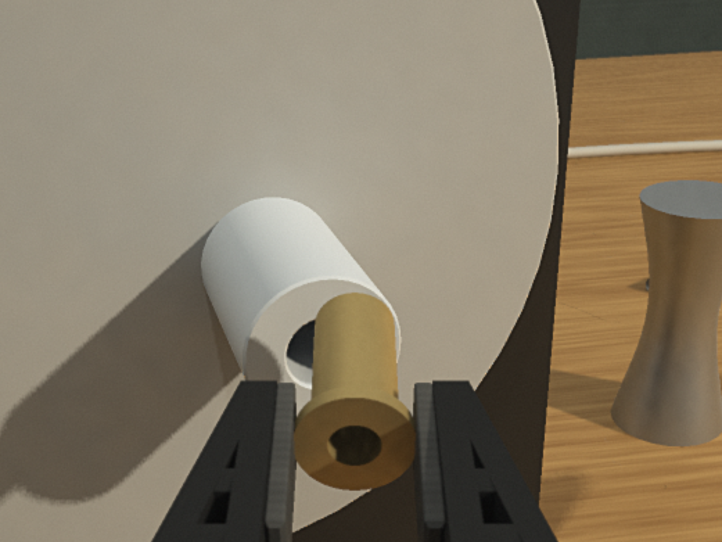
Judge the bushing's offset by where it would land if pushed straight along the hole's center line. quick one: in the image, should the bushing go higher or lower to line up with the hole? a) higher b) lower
b
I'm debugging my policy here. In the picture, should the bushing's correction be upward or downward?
Downward
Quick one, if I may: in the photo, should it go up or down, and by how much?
Down, 8.8 mm
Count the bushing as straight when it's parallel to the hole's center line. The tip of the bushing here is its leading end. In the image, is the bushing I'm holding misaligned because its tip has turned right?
Yes
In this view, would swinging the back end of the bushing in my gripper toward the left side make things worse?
Yes
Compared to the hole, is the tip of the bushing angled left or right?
Right.
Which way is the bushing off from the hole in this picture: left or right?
right
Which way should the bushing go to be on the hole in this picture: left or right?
left
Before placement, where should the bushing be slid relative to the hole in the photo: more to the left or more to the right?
It should be slid more to the left.
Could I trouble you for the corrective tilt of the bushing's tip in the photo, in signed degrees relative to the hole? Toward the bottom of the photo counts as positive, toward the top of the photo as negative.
+9.6°
